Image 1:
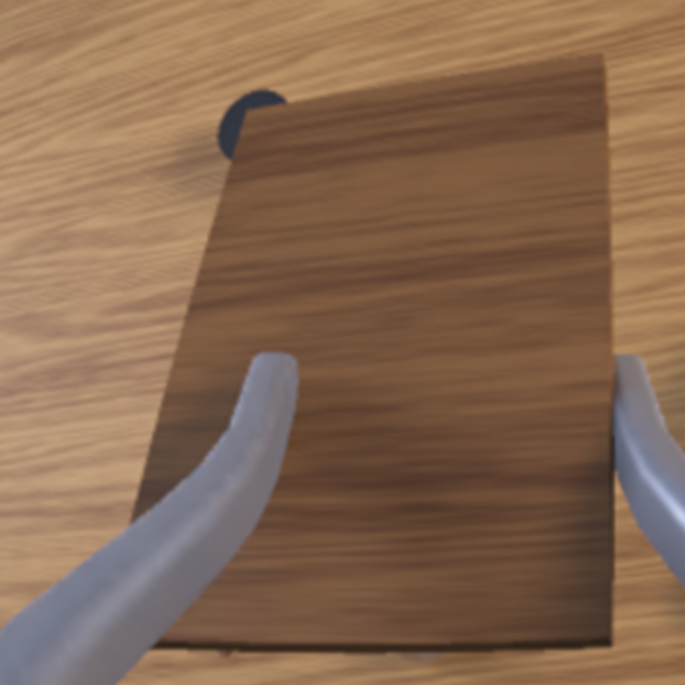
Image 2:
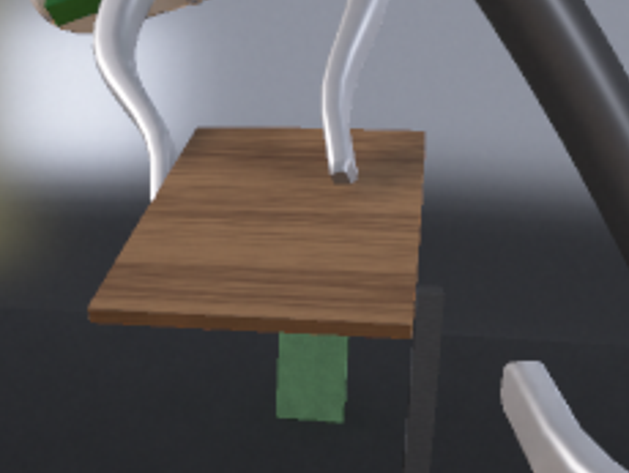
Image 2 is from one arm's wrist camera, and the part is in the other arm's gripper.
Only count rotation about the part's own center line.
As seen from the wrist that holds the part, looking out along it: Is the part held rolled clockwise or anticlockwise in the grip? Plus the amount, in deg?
15° anticlockwise
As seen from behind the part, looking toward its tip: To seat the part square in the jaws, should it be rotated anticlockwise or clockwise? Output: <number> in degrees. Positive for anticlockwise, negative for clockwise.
-15
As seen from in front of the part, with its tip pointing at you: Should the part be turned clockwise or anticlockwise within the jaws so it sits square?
Anticlockwise
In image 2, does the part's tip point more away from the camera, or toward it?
Toward
